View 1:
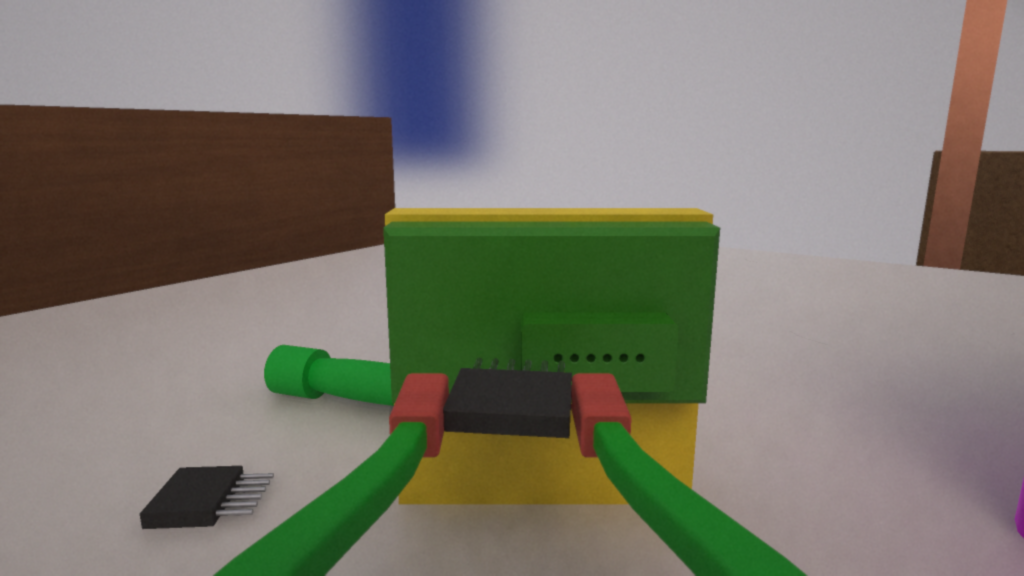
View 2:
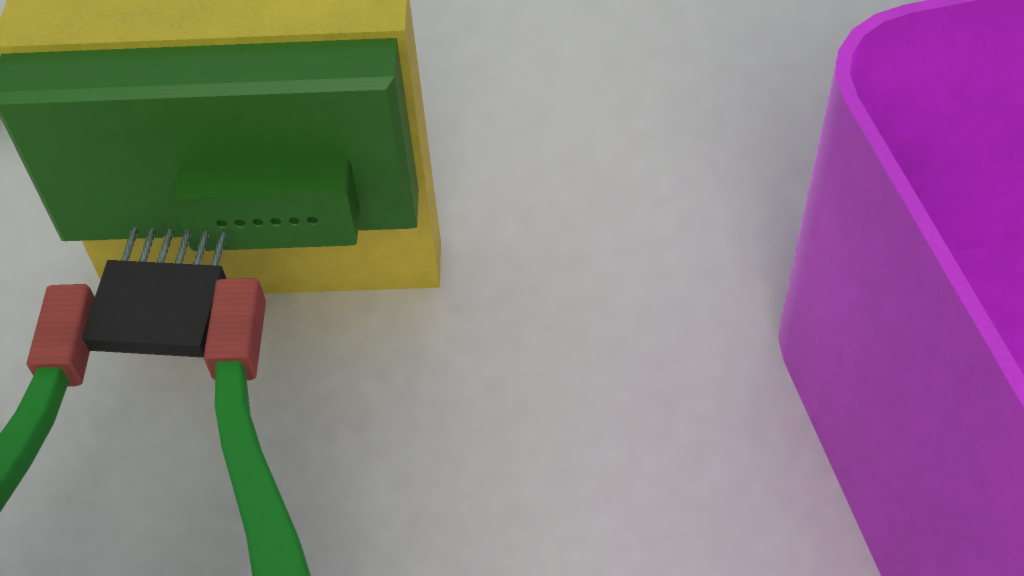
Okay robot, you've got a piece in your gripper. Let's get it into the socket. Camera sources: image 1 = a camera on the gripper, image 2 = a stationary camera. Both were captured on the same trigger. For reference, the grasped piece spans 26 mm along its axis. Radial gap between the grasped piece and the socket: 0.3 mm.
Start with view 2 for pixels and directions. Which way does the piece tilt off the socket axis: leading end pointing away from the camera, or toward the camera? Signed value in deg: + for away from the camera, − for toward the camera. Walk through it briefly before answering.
Leading end at (179, 231)
20 mm back along its center line: (152, 318)
If it were straight, that would be at (162, 315)
The difference has a component of 6.1 px away from the camera
At about 3.2 px/mm, that's 6.1 / 3.2 = 1.9 mm
Its rear end leans asin(1.9 / 20) = 5° that way, so its leading end points toward the camera
So: -5
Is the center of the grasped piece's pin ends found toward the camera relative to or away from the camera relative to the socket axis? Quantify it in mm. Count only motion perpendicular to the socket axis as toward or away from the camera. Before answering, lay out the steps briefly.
View 2: leading end at (179, 231), socket at (266, 222)
View 1: leading end at (520, 362), socket at (599, 358)
Let g be the gap along the axis, d the offset away from view 2's camera, and s the offset to the right in view 2
s ≈ -15.9 mm
In view 2 it looks 4.2 mm out along the axis: 0.76 g + 0.65 d + 0.03 s = 4.2
In view 1 it looks -15.7 mm across the axis (right is positive): -0.65 d + 0.76 s = -15.7
Solving: g = 1.4 mm, d = 5.6 mm
So: Away, 5.6 mm
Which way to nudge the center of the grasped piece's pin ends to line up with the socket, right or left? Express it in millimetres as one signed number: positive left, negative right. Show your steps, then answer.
Leading end at (179, 231), socket at (266, 222)
Gap along the axis ≈ 1.2 mm
Pushed straight in, it lands at (180, 227)
Its miss has a component of 85.0 px left
Scale that way ≈ 5.34 px/mm
Offset = 85.0 / 5.34 = 15.9 mm
So: -15.9
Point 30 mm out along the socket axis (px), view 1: (623, 420)
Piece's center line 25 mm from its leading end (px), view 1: (506, 420)
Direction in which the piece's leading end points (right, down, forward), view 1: [0.11, -0.30, 0.95]
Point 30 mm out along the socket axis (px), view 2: (249, 350)
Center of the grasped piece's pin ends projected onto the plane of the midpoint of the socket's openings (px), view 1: (520, 360)
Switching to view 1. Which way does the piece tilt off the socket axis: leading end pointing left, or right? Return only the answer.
Right
